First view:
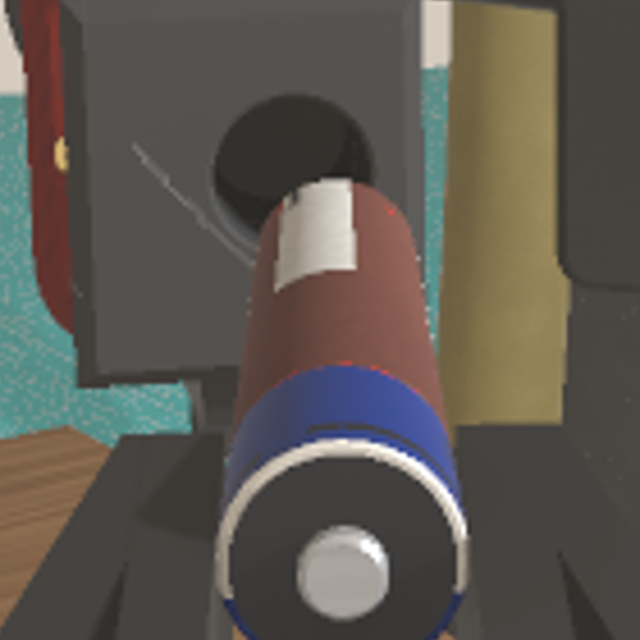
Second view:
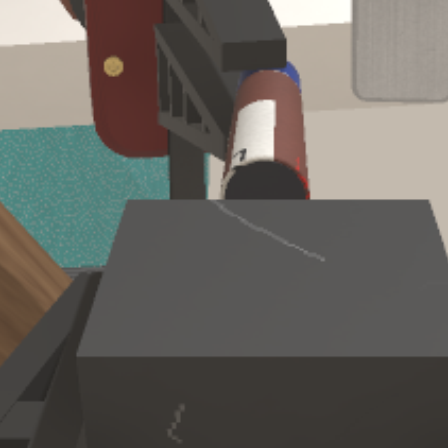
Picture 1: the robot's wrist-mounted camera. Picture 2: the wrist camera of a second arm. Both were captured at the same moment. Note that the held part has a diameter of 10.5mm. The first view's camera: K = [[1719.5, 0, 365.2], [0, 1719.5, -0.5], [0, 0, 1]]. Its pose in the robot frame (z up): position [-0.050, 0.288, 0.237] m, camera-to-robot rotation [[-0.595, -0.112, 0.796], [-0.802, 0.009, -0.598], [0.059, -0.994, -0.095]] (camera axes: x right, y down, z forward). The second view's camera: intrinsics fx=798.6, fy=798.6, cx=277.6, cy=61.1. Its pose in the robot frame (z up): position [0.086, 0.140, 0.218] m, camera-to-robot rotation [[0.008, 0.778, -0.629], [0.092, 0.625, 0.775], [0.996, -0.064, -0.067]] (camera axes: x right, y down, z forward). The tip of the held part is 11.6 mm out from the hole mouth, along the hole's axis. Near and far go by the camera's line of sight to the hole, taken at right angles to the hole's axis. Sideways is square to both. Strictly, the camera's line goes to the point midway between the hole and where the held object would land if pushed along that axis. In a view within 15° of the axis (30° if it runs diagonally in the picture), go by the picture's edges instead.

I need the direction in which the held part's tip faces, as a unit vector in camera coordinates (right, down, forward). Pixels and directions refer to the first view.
[-0.02, -0.14, 0.99]
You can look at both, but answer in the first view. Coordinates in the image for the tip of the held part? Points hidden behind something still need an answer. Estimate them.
(336, 255)
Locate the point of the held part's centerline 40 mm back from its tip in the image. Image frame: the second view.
(269, 91)
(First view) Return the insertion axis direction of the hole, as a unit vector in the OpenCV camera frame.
[-0.13, -0.14, 0.98]
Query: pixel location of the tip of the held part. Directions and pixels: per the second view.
(264, 198)
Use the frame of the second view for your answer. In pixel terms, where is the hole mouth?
(288, 274)
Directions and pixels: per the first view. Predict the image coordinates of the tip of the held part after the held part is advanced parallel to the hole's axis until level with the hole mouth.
(317, 210)
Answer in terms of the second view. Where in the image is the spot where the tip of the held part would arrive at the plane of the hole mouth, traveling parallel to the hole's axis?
(263, 259)
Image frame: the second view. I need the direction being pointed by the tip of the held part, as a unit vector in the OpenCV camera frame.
[0.00, 0.27, -0.96]
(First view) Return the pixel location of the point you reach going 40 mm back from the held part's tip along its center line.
(342, 522)
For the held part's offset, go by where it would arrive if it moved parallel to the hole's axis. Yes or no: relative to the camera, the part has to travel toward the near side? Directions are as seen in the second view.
No
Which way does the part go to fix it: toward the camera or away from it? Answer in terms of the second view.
Away from the camera, 1.8 mm.
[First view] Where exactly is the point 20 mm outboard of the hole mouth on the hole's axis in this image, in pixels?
(321, 255)
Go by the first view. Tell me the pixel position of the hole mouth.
(292, 176)
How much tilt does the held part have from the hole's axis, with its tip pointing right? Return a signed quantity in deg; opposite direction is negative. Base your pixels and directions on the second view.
-0.1
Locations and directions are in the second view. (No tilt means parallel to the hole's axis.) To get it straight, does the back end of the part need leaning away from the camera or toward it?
Toward the camera
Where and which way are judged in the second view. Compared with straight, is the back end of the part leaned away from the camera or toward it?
Away from the camera
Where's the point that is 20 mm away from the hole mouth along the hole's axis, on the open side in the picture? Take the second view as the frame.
(286, 175)
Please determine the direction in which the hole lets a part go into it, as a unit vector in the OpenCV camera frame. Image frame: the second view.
[0.00, 0.38, -0.93]
